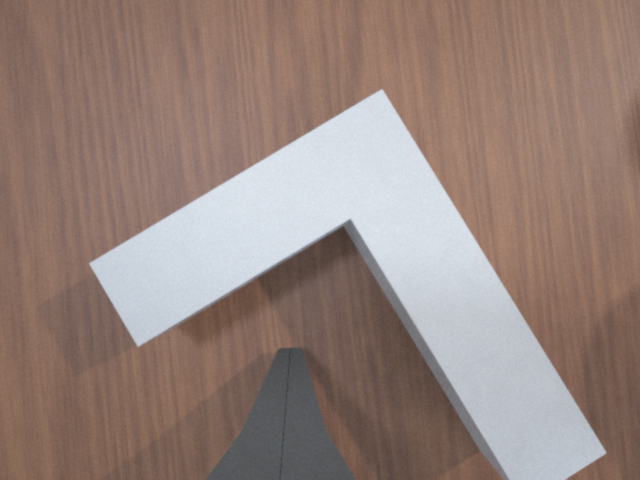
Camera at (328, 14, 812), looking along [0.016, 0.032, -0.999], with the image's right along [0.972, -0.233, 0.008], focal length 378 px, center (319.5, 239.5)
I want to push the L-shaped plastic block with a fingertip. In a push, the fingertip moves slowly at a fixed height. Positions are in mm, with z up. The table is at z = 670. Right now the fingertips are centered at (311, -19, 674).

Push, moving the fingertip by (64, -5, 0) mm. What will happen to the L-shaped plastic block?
It slides, and turns counterclockwise by about 15° (seen from above).

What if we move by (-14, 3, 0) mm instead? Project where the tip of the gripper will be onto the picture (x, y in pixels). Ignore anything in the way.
(251, 353)
